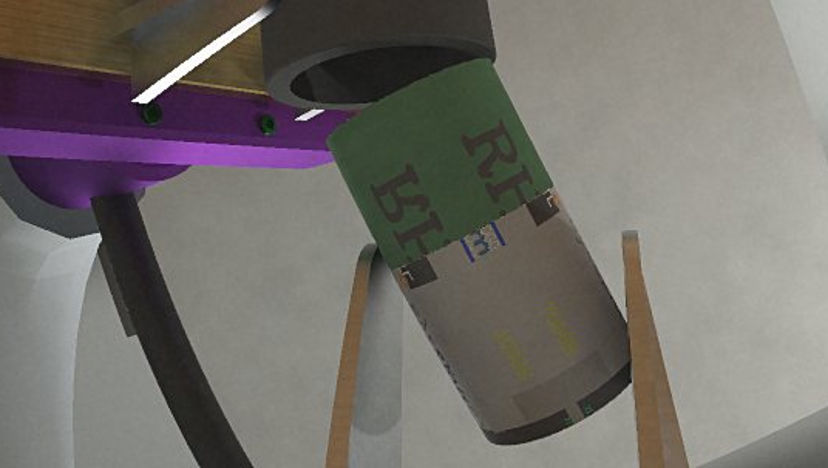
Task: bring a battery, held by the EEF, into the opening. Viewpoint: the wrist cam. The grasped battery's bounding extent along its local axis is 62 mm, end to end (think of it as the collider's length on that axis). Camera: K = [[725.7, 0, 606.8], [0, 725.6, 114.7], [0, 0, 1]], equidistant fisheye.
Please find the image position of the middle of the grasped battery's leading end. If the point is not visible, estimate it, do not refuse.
(407, 99)
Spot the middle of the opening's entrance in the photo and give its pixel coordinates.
(381, 77)
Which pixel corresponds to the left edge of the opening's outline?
(291, 91)
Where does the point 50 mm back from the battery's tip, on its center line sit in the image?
(536, 346)
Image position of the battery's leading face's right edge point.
(488, 60)
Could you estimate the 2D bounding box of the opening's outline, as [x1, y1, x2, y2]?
[290, 45, 472, 104]
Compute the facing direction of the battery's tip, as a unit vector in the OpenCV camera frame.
[-0.46, -0.89, 0.00]
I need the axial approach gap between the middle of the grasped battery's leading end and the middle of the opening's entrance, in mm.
5 mm
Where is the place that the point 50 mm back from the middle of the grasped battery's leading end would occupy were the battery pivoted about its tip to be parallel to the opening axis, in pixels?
(459, 379)
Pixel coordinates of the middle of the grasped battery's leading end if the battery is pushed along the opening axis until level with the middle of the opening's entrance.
(403, 70)
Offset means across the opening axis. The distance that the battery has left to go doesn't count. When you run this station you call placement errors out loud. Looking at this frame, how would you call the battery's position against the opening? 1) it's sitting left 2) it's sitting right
2
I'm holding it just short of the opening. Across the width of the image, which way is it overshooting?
To the right.
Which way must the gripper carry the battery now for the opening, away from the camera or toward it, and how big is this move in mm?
Away from the camera, 3 mm.
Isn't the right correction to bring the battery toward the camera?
No
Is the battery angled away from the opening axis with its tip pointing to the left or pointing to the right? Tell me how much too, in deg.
Left, 18°
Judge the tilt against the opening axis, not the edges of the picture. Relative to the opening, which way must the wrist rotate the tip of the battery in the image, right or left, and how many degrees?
Right, 18 degrees
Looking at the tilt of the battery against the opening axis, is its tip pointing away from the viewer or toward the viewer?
Toward
